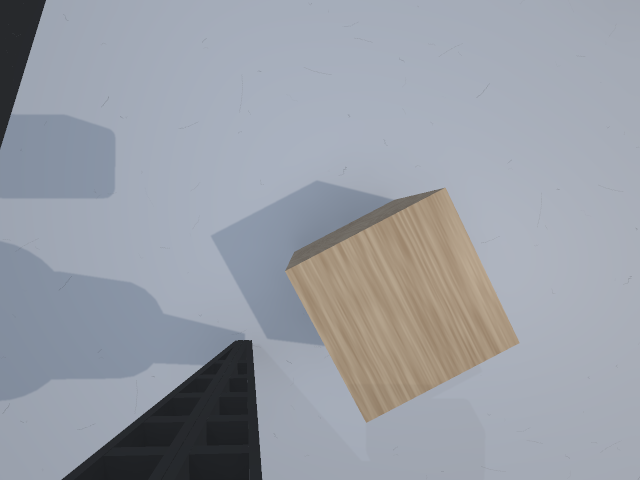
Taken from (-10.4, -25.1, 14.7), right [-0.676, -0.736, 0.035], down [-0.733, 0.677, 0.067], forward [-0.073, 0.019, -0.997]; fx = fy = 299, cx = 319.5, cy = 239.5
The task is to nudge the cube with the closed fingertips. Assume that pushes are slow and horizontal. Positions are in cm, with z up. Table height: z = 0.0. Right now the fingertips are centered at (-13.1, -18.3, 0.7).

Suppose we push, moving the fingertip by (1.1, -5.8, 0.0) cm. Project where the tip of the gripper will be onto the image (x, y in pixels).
(317, 258)

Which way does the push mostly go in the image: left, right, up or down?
up

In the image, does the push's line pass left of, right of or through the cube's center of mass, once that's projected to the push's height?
Left of it

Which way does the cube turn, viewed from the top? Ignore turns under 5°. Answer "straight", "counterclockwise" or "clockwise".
clockwise
